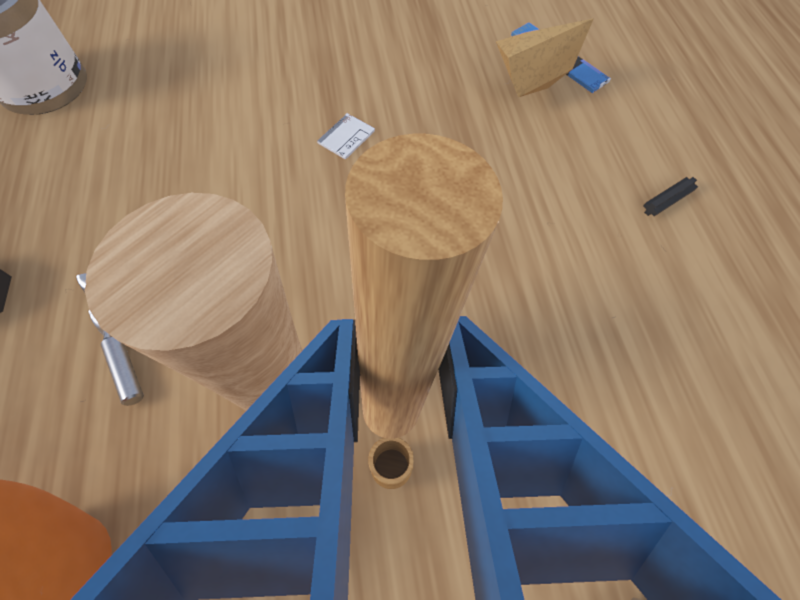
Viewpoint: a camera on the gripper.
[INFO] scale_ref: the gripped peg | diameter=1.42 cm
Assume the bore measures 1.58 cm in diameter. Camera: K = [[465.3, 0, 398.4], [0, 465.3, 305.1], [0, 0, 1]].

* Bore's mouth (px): (391, 459)
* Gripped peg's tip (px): (391, 409)
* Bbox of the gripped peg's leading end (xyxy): [363, 382, 418, 438]
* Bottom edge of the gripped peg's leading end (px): (390, 438)
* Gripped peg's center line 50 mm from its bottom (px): (402, 335)
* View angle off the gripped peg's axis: 13.3°
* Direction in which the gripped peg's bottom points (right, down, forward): [-0.05, 0.43, 0.90]
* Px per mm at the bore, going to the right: 2.3
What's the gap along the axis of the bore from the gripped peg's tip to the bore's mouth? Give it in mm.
Can't tell exactly when looking along the axis: roughly 77 to 98 mm. A look from the side would help.
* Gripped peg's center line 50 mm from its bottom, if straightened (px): (390, 335)
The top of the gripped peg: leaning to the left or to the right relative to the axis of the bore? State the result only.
Right
